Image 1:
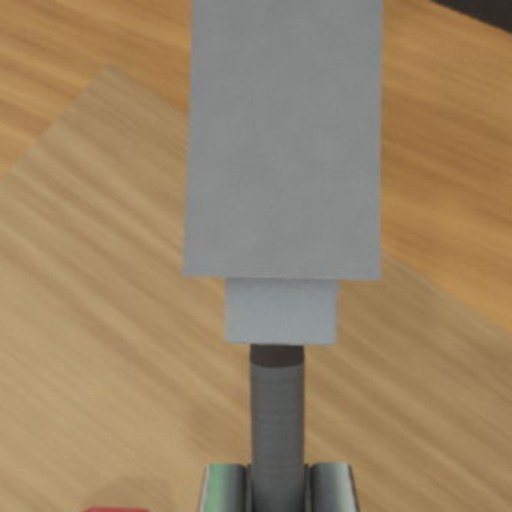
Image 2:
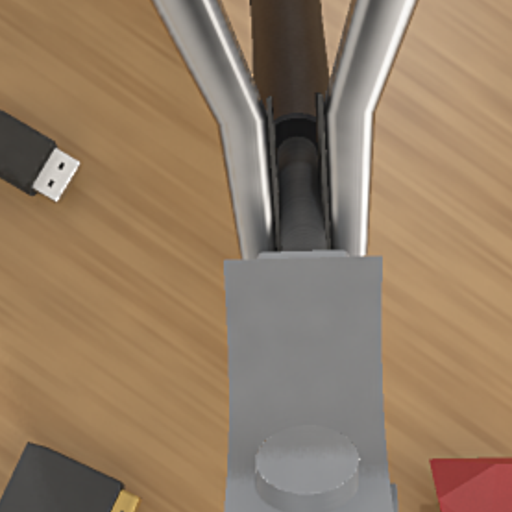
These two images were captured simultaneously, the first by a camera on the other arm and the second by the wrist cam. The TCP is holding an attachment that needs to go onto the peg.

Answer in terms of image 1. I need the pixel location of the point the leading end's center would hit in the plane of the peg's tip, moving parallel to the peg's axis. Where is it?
[282, 359]
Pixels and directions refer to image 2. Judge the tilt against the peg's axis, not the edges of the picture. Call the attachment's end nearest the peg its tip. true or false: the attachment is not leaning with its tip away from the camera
true
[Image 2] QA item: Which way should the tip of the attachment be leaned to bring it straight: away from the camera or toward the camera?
The tip should be leaned 2° away from the camera.
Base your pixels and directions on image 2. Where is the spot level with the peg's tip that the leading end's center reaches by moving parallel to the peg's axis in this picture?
[302, 297]
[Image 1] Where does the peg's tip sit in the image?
[277, 349]
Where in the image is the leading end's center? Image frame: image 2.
[304, 314]
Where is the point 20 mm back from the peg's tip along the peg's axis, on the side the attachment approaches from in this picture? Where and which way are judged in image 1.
[275, 183]
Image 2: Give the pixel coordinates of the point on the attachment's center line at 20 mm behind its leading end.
[306, 404]
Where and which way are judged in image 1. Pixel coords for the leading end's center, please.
[282, 323]
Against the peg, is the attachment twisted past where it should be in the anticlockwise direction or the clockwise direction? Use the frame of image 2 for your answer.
clockwise
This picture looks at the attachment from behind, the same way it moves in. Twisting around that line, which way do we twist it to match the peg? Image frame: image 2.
Counterclockwise.
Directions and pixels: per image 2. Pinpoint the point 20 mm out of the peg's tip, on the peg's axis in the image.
[315, 404]
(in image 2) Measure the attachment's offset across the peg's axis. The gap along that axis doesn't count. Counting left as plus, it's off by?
0.7 mm
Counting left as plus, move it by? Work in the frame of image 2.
-0.7 mm
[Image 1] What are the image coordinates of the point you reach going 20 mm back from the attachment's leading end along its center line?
[286, 146]
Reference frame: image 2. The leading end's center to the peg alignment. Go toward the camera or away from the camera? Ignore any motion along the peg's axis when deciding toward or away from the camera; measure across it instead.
Away
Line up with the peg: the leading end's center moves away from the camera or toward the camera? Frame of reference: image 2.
Away
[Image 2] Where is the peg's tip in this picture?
[309, 322]
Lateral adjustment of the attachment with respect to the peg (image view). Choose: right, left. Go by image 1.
Left
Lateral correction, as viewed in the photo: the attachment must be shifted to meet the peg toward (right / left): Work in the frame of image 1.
Left
